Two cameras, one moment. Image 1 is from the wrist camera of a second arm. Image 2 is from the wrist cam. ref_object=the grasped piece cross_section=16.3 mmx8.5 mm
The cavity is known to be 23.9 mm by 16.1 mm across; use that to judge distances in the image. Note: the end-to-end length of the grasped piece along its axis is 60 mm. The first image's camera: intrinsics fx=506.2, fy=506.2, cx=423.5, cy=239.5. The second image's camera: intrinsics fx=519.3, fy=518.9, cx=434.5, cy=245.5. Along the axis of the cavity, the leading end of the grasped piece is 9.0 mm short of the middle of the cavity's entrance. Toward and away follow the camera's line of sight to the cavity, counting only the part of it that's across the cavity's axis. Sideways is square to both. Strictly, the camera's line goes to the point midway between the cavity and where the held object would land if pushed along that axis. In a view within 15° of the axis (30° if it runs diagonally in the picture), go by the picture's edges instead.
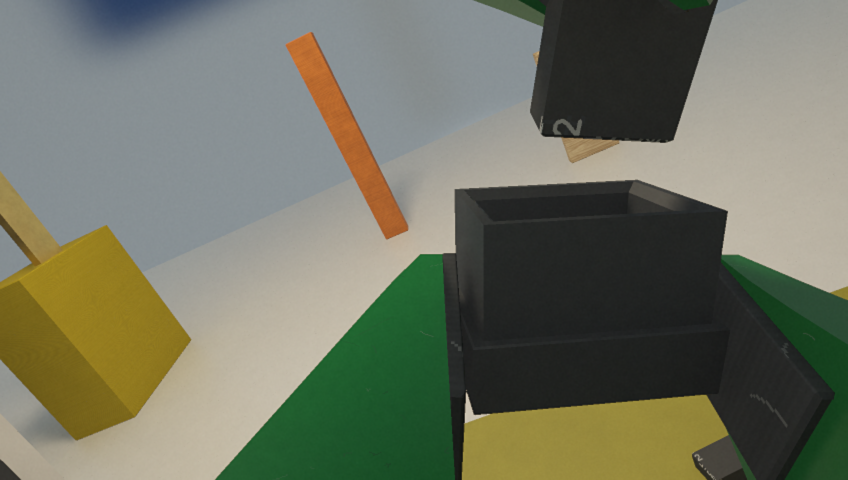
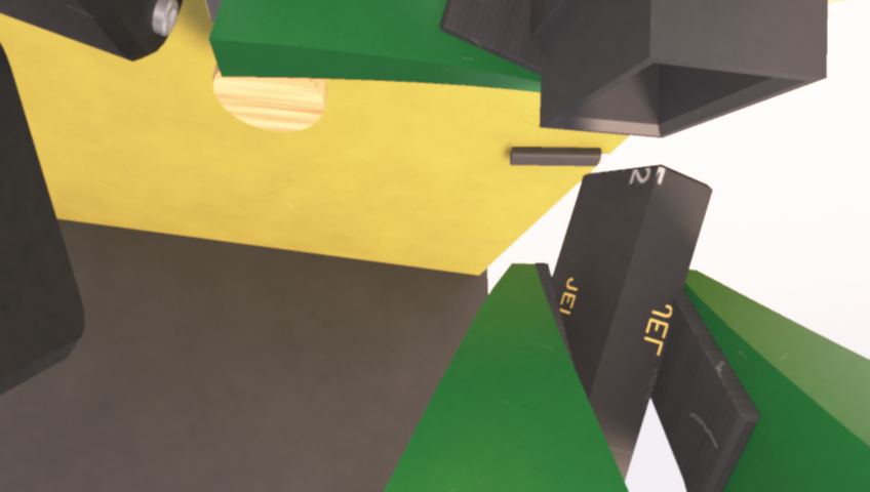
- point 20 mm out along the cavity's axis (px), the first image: [581, 39]
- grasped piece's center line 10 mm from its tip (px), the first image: [615, 49]
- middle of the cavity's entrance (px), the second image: [657, 107]
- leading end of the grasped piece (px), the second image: [643, 177]
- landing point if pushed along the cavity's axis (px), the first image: [592, 197]
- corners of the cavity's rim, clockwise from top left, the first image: [474, 191], [629, 183], [693, 207], [500, 217]
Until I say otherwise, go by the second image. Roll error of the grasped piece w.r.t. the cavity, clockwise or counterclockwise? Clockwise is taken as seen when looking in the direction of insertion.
clockwise
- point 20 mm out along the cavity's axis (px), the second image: [653, 258]
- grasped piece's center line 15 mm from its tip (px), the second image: [611, 282]
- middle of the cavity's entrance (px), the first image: [573, 198]
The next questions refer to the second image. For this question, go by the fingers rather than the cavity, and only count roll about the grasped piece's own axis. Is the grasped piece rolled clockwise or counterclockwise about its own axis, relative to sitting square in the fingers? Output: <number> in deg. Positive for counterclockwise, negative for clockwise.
-19.6
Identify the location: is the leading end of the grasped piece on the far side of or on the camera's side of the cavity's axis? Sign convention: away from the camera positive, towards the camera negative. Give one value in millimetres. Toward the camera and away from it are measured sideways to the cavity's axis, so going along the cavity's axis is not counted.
2
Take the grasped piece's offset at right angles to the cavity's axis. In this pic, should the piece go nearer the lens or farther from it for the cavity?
Nearer
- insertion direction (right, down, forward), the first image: [0.03, 0.96, 0.29]
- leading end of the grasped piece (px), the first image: [596, 129]
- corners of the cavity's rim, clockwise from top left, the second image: [562, 124], [657, 68], [785, 83], [657, 133]
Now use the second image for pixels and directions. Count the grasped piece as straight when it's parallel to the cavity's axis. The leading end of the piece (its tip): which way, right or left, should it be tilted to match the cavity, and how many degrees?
Left, 14.3°
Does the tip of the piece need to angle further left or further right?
Further left
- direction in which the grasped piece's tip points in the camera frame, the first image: [-0.05, 0.85, 0.52]
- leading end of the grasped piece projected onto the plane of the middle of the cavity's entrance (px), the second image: [645, 112]
